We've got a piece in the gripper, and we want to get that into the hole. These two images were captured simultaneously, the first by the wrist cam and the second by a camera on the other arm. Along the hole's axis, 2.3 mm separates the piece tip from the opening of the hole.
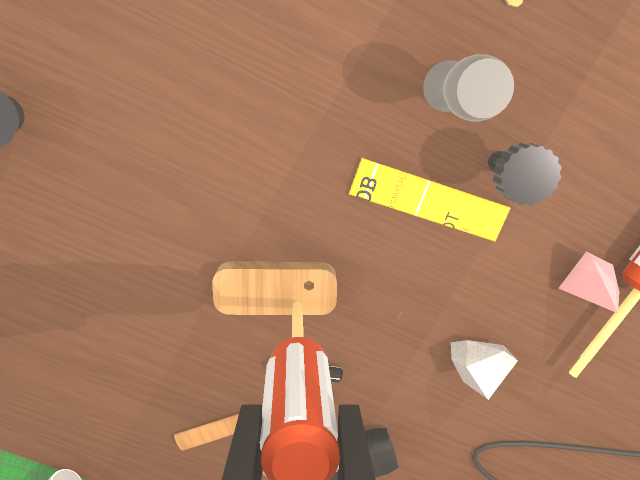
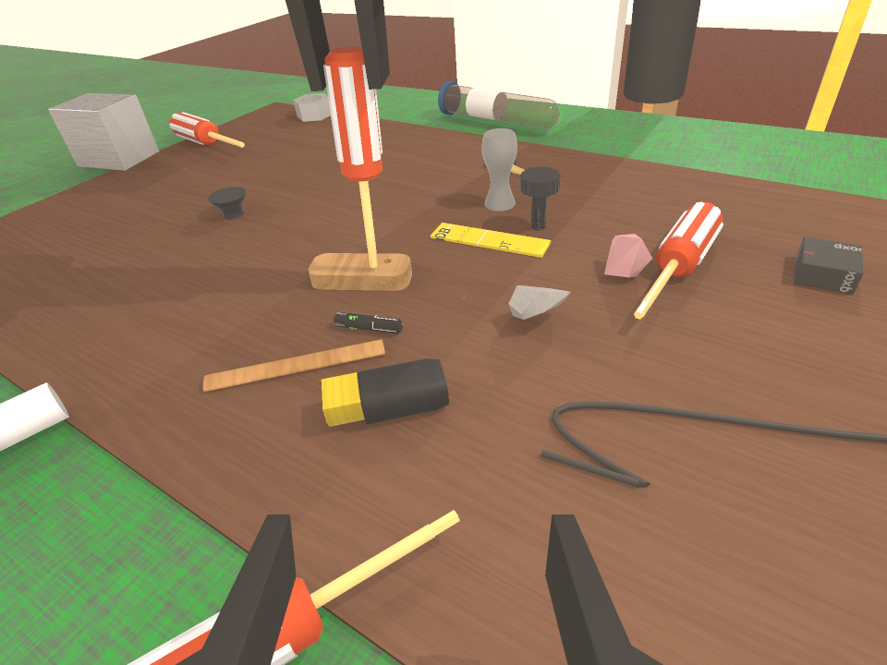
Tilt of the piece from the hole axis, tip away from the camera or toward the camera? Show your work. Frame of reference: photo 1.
Tip at (297,305)
50 mm back along its center line: (298,355)
If it were straight, that would be at (294,363)
The difference has a component of 7.3 px toward the camera
At about 2.33 px/mm, that's 7.3 / 2.33 = 3.1 mm
Its tail end leans asin(3.1 / 50) = 4° that way, so its tip points away from the camera
Answer: Away
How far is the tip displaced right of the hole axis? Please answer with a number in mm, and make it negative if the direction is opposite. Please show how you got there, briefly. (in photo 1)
Tip at (297,305), hole at (308,285)
Gap along the axis ≈ 2.3 mm
Pushed straight in, it lands at (297,303)
Its miss has a component of 11.1 px left
Scale that way ≈ 2.11 px/mm
Offset = 11.1 / 2.11 = 5.3 mm
Answer: -5.3
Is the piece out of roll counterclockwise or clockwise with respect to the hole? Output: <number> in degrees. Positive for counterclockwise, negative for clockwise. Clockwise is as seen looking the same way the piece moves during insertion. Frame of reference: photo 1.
0
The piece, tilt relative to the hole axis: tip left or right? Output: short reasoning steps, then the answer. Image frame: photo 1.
Tip at (297,305)
50 mm back along its center line: (298,355)
If it were straight, that would be at (294,363)
The difference has a component of 3.8 px right
At about 2.66 px/mm, that's 3.8 / 2.66 = 1.4 mm
Its tail end leans asin(1.4 / 50) = 2° that way, so its tip points left
Answer: Left
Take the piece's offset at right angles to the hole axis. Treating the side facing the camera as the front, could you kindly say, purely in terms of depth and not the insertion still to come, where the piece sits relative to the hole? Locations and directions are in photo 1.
Behind it
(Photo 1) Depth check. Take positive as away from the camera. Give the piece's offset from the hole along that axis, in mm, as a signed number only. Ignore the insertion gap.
+9.4
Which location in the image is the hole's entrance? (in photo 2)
(387,261)
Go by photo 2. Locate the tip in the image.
(374,266)
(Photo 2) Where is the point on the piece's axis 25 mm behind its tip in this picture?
(369,225)
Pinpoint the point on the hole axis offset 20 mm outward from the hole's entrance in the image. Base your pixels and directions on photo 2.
(382,230)
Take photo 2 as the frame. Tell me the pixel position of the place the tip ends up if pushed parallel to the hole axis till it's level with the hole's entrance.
(374,269)
